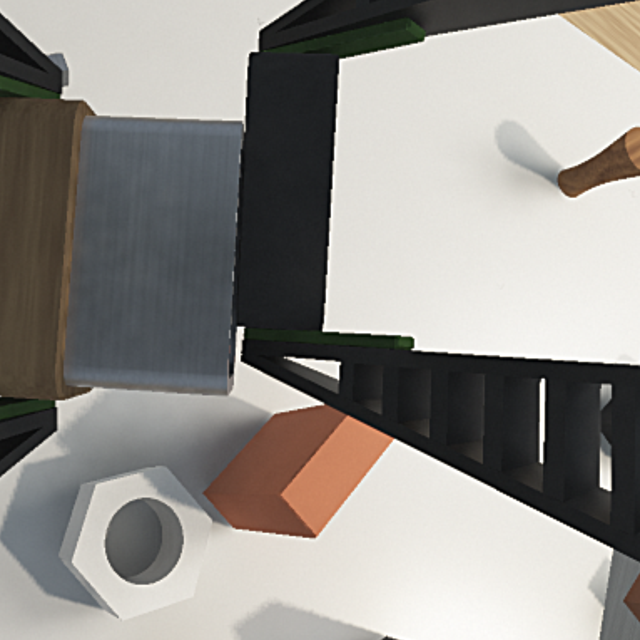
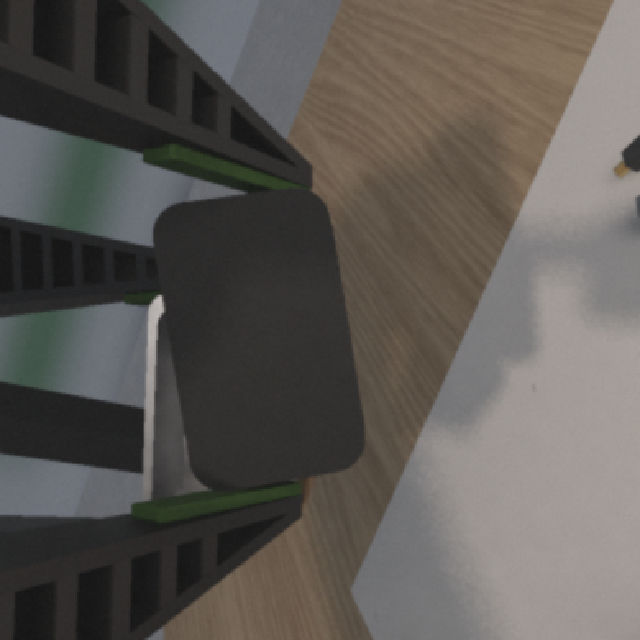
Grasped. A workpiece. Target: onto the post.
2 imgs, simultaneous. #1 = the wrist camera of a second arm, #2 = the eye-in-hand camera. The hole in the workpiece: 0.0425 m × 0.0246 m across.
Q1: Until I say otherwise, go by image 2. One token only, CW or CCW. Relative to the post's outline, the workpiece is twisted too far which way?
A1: CCW
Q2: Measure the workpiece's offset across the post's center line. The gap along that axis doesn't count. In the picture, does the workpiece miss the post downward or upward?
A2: It misses upward in the picture.
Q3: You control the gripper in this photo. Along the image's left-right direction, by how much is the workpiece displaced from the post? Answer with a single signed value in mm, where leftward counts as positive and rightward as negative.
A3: -9 mm
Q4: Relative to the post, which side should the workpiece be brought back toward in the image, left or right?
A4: Left
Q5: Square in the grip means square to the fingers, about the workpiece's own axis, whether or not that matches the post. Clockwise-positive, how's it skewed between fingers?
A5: -11°
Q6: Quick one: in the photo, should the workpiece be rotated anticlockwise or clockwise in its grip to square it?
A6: It should be rotated clockwise in its grip.
